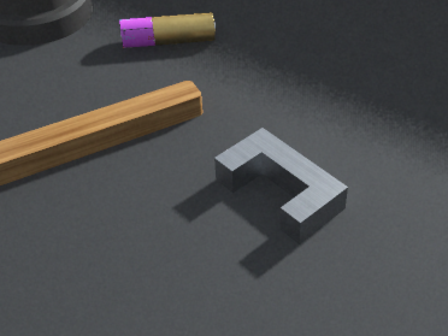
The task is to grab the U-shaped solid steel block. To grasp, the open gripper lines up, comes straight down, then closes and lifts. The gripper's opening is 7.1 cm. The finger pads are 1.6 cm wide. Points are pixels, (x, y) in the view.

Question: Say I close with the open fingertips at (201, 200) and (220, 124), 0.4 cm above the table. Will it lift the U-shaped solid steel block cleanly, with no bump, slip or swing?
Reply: No
